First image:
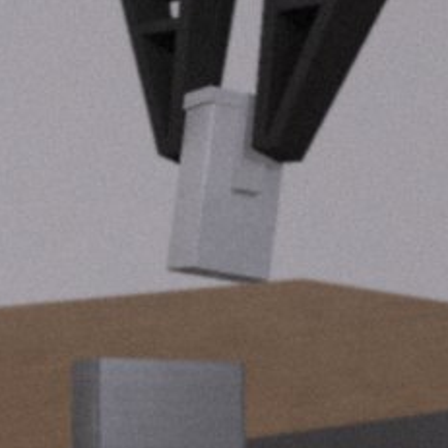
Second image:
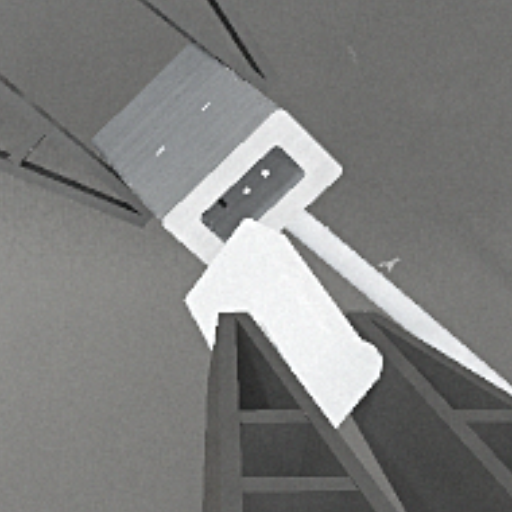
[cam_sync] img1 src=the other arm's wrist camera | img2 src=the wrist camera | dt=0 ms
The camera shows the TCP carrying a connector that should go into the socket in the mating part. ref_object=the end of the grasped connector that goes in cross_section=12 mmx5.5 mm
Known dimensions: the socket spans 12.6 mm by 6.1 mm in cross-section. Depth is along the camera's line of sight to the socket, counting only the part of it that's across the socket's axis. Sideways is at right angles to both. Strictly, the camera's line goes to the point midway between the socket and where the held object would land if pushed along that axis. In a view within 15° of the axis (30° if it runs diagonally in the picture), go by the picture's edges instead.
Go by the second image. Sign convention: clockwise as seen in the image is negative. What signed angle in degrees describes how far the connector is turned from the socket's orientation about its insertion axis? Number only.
16.1
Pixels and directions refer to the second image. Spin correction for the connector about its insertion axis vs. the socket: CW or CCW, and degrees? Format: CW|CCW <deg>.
CW 16.1
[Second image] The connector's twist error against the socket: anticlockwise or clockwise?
The twist error is anticlockwise.
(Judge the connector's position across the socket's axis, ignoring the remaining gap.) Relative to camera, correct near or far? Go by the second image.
Far
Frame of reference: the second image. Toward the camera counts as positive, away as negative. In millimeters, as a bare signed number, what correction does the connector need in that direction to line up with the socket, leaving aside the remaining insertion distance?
-3.3
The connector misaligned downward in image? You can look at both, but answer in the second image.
Yes
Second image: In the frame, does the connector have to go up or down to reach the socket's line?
It has to go up in the frame.
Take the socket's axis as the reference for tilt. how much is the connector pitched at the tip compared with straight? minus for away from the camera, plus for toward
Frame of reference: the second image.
-2.5°
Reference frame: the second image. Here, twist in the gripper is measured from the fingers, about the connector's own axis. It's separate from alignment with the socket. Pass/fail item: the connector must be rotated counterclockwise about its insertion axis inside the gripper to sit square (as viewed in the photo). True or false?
True
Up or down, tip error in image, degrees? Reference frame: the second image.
Up 6.5°
